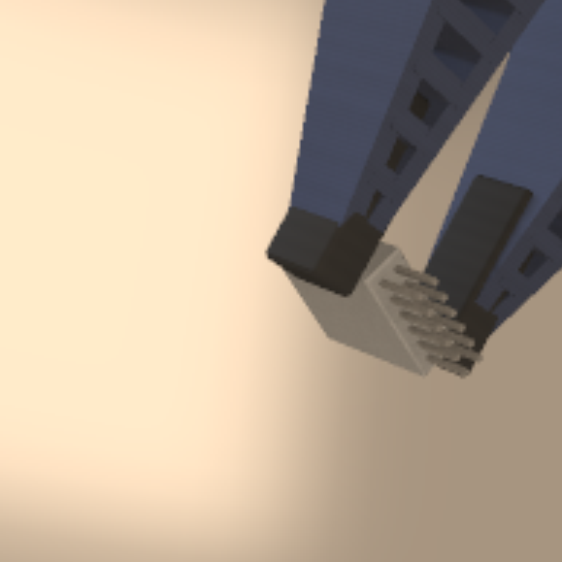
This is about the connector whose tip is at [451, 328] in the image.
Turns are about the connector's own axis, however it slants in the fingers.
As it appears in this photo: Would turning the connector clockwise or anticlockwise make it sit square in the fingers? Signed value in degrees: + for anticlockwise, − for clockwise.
19.8
